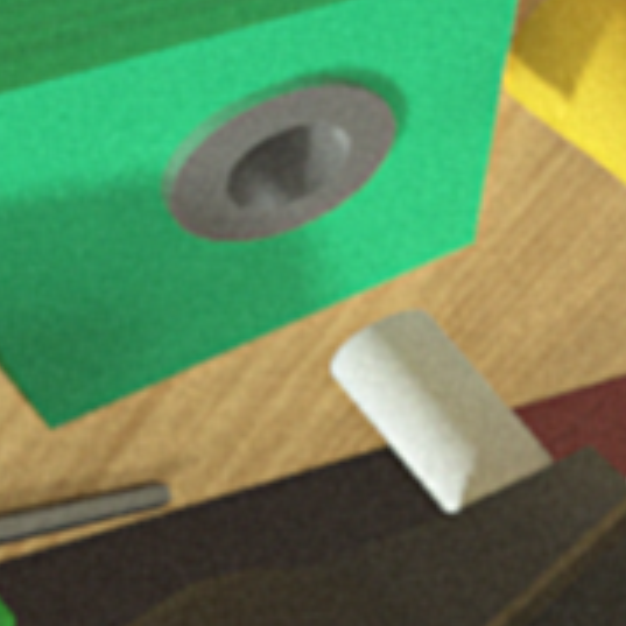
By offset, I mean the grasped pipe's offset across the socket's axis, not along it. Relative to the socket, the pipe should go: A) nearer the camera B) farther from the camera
A
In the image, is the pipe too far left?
Yes
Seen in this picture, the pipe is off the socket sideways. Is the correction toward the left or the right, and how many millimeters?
Toward the right, 5 mm
